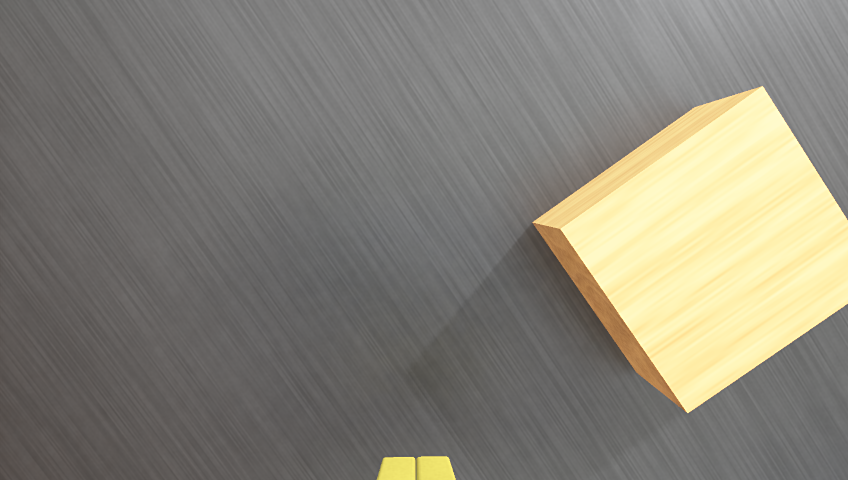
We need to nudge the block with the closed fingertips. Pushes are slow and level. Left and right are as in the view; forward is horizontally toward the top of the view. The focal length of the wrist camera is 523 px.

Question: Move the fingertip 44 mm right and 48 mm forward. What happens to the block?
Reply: It slides, and turns clockwise by about 15° (seen from above).

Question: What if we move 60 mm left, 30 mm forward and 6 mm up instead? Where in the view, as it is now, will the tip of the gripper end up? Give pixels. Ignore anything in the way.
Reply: (106, 336)
